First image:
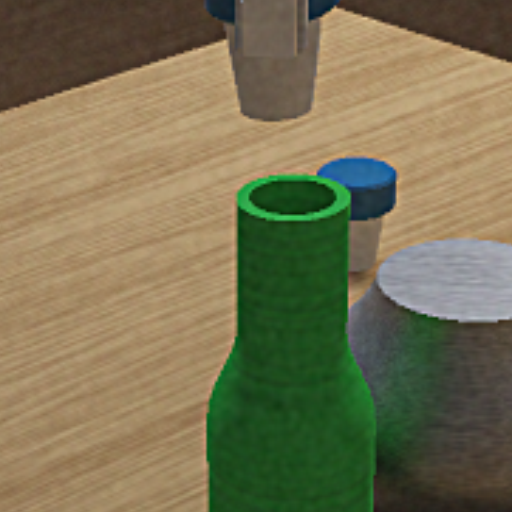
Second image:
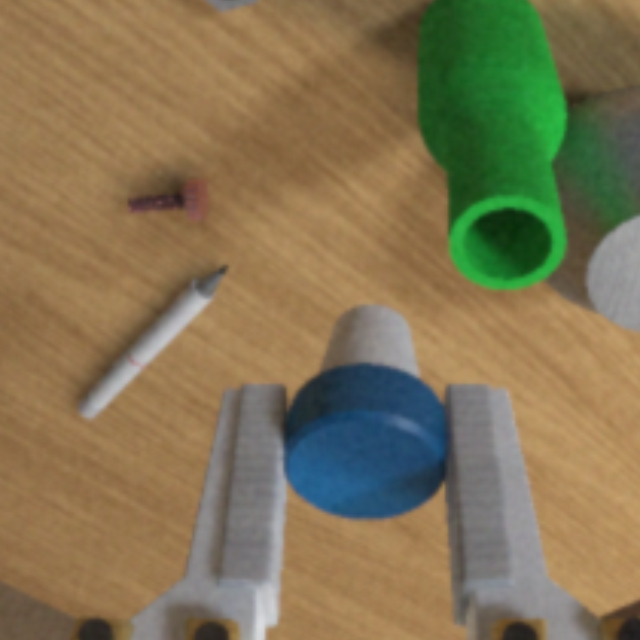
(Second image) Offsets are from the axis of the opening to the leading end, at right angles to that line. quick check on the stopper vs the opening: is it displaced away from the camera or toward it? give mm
toward the camera, 4 mm

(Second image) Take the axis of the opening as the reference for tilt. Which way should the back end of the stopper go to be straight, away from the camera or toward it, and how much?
Away from the camera, 2 degrees.

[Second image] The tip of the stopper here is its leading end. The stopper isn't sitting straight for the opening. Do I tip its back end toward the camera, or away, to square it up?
Away

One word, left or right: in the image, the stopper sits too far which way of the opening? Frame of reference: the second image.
left

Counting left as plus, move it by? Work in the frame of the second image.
-26 mm

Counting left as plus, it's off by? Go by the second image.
26 mm
